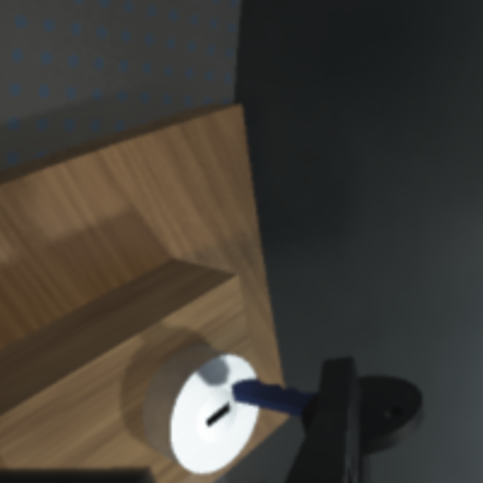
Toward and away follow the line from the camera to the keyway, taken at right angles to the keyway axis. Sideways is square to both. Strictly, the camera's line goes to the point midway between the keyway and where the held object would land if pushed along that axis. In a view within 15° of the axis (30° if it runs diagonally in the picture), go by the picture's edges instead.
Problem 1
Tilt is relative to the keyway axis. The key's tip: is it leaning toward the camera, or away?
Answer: away
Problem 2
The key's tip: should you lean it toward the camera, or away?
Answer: toward
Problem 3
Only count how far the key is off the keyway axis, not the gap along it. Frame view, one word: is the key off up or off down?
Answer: up
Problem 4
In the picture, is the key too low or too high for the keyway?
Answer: It's too high in the picture.
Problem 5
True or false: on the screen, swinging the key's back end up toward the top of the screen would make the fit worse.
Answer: True
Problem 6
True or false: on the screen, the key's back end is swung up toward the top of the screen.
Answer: True
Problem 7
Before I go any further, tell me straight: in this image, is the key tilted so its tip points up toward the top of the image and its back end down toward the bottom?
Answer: No
